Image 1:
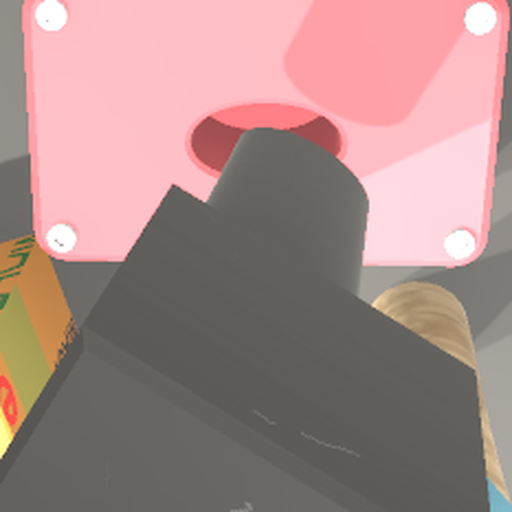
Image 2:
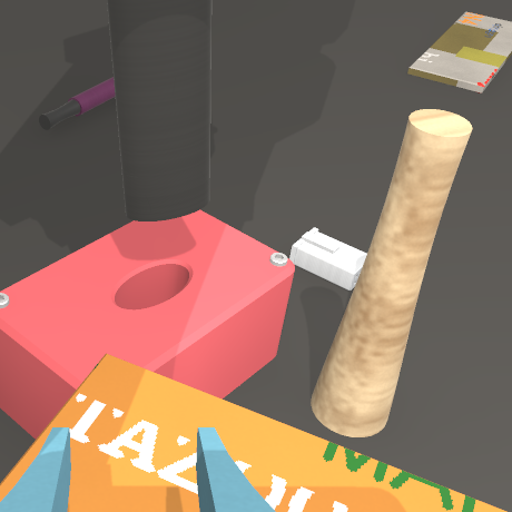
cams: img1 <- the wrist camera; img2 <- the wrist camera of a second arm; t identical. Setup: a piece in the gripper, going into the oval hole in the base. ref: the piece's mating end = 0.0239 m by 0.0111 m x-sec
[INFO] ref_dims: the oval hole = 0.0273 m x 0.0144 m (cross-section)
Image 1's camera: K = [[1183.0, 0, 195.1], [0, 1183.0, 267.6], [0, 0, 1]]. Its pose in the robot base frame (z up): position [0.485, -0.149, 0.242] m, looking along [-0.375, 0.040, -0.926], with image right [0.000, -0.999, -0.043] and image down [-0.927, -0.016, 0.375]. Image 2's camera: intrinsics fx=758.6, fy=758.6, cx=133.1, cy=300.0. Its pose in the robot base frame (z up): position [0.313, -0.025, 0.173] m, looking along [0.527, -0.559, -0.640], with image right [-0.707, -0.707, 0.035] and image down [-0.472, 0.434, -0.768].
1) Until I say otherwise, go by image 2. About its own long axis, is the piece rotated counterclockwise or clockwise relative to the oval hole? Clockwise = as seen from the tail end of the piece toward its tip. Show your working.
Across its tip, its midline runs from (126, 215) to (208, 198)
Matched to the oval hole, that would run from (138, 227) to (196, 187)
So it's rolled about 30° clockwise
=> clockwise

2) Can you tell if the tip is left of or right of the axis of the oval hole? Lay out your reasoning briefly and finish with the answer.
Tip at (167, 206), oval hole at (152, 283)
Gap along the axis ≈ 22.9 mm
Pushed straight in, it lands at (162, 272)
Its miss has a component of 9.2 px right
Scale that way ≈ 3.44 px/mm
Offset = 9.2 / 3.44 = 2.7 mm
=> right

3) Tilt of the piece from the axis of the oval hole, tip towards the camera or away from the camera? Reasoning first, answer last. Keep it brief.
If it were straight, the piece would be seen about 57° from end-on
It's seen about 52° from end-on
Its tail end leans 57 - 52 = 5° towards the camera, so its tip points away from the camera
=> away

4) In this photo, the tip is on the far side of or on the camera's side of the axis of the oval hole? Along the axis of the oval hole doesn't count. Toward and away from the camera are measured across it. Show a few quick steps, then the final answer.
Image 2: tip at (167, 206), oval hole at (152, 283)
Image 1: tip at (303, 175), oval hole at (266, 143)
Let g be the gap along the axis, d the offset away from image 2's camera, and s the offset to the right in image 2
s ≈ 2.7 mm
In image 2 it looks 21.2 mm out along the axis: 0.78 g + 0.62 d = 21.2
In image 1 it looks 5.3 mm out along the axis: 0.28 g - 0.58 d + 0.76 s = 5.3
Solving: g = 22.9 mm, d = 5.4 mm
=> far side

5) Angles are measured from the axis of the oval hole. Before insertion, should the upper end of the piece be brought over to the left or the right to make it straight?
right

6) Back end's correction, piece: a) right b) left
a
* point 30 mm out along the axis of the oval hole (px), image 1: (268, 197)
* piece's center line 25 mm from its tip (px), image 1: (288, 226)
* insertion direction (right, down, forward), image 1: [0.04, -0.37, 0.93]
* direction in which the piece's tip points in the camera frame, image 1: [0.17, -0.36, 0.92]
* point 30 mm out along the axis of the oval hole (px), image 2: (158, 194)
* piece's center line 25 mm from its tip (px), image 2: (164, 127)
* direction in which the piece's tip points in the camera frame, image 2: [0.06, 0.71, 0.70]
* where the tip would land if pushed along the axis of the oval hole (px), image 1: (298, 136)

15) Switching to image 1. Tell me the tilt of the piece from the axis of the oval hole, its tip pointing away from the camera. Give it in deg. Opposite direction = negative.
+1

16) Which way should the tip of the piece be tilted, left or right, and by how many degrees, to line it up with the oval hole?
Left, 7 degrees
